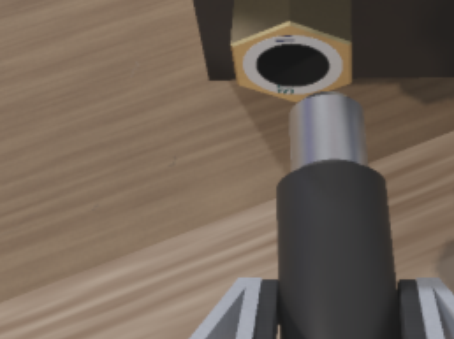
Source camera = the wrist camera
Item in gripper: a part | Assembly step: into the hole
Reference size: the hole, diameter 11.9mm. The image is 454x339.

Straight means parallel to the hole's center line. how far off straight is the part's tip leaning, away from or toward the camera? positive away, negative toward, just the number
-2.0°
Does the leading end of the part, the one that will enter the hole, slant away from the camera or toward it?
toward
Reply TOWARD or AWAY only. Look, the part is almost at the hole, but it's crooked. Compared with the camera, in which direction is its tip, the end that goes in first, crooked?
TOWARD
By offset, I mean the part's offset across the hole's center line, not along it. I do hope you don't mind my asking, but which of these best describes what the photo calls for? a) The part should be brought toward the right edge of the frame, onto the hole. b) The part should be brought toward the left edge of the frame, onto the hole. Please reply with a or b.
b
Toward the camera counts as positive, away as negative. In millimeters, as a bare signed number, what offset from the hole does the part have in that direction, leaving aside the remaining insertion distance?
2
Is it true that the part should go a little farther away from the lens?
Yes
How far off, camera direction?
2 mm too close to the camera.
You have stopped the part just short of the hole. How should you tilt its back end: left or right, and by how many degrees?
Left, 3.2°
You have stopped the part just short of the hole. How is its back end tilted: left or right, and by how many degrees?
Right, 3.2°
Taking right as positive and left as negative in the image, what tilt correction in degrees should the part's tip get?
3.2°
